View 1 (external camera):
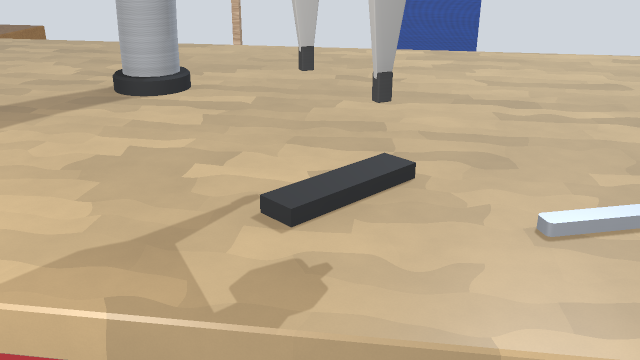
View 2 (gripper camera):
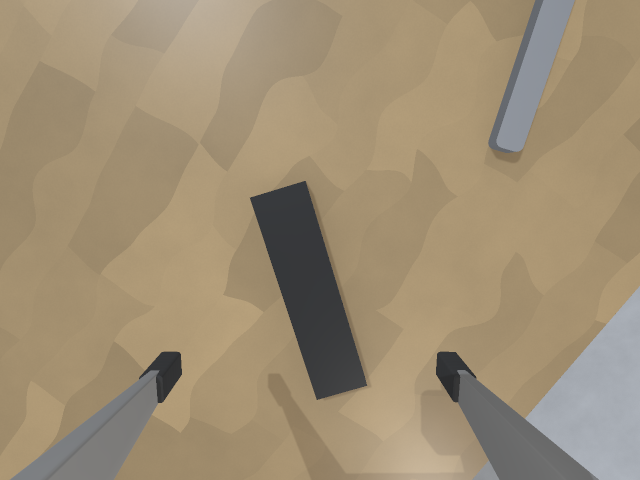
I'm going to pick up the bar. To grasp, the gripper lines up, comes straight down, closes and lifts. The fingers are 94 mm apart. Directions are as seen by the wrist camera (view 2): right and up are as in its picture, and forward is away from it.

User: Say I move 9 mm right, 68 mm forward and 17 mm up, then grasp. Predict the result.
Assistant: It's held firmly, and lifts cleanly.
